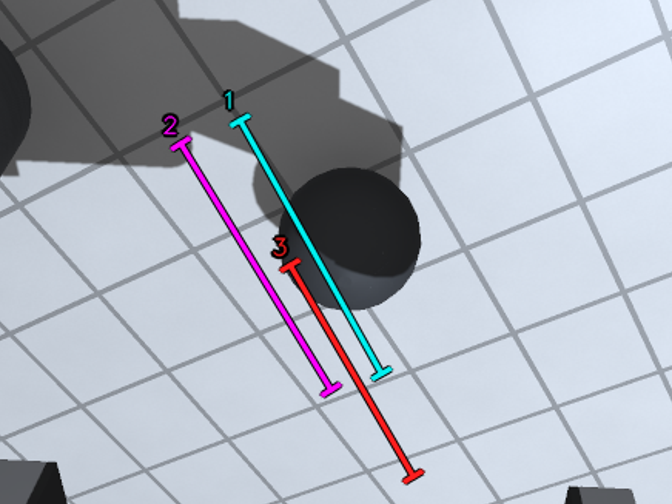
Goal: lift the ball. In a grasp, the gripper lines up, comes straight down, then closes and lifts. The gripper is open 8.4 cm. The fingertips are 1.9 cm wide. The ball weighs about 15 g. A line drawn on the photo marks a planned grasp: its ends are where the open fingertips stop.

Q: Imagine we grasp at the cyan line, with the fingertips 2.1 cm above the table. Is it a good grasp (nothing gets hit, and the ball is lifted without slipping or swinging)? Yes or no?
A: Yes
